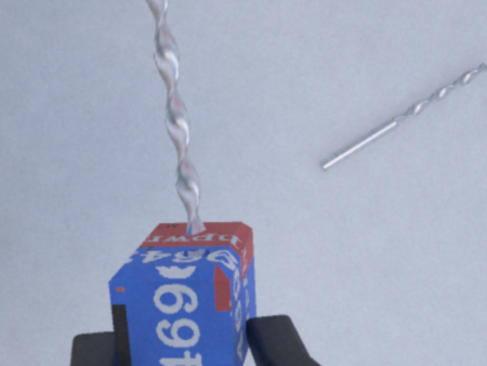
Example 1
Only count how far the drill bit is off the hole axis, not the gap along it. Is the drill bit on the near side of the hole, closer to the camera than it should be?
Yes
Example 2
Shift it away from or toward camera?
Away
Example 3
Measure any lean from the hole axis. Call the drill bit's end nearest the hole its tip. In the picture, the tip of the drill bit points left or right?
right
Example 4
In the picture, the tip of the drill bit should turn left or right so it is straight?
left
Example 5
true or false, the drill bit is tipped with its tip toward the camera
false
